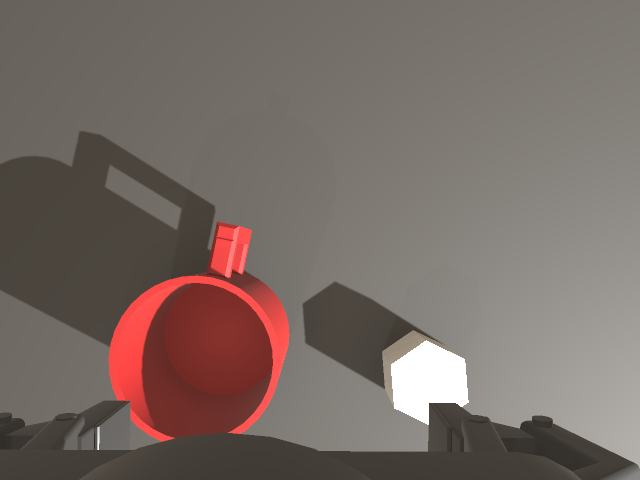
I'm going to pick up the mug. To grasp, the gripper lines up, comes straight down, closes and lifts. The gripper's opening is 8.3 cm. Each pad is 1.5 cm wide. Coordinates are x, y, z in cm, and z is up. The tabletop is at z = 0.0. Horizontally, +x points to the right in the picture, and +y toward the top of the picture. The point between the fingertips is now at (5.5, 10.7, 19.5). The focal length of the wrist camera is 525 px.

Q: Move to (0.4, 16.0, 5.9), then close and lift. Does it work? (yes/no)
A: yes

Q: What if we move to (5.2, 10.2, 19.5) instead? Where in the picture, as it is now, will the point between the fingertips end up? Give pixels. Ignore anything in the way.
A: (270, 445)

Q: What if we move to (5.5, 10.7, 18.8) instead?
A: (281, 421)

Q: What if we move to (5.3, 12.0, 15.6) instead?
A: (281, 353)

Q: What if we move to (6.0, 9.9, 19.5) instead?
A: (296, 457)

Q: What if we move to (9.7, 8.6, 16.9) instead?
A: (412, 465)

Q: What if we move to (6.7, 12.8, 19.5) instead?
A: (321, 354)
